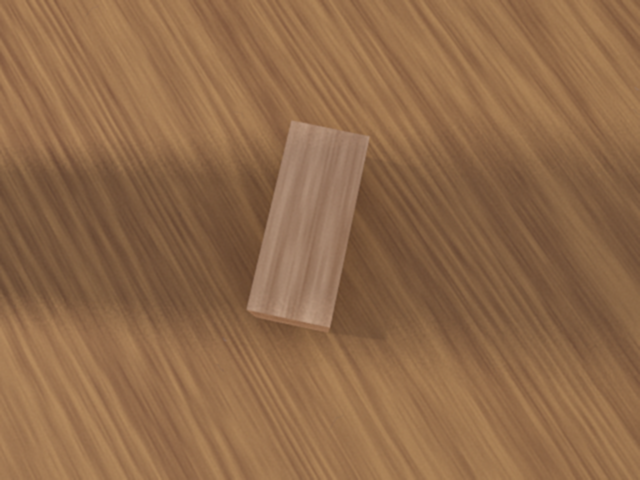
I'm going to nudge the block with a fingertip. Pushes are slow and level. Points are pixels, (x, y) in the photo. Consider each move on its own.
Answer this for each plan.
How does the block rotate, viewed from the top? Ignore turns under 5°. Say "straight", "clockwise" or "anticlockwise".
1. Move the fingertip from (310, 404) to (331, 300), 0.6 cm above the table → anticlockwise
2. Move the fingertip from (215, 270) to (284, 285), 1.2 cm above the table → anticlockwise
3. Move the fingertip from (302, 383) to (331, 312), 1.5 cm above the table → anticlockwise
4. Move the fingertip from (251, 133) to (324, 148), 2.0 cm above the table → clockwise
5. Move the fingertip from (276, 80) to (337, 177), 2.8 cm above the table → clockwise
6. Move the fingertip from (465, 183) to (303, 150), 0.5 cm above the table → anticlockwise
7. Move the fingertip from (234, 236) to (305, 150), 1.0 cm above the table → clockwise
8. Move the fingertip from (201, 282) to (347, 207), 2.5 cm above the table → anticlockwise
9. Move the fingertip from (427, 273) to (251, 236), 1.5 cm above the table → clockwise
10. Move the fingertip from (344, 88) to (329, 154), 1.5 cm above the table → straight
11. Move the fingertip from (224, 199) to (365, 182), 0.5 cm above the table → clockwise
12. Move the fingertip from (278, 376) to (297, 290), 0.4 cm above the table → straight
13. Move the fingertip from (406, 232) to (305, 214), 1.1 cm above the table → anticlockwise
